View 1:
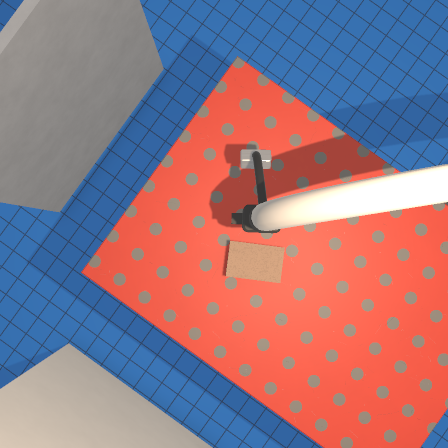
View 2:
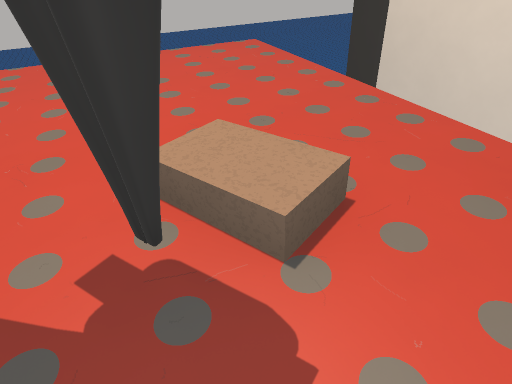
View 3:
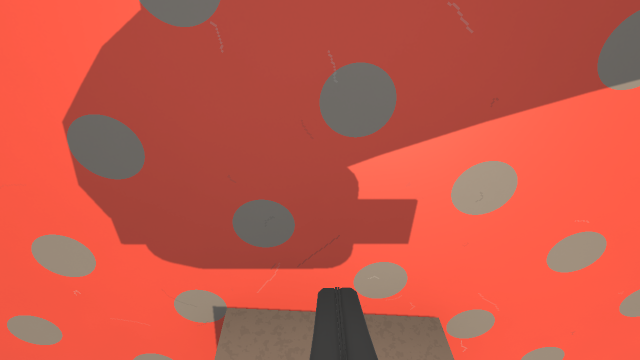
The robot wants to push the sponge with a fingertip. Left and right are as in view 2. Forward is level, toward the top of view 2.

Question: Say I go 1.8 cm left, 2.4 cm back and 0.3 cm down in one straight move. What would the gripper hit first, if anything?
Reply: Nothing
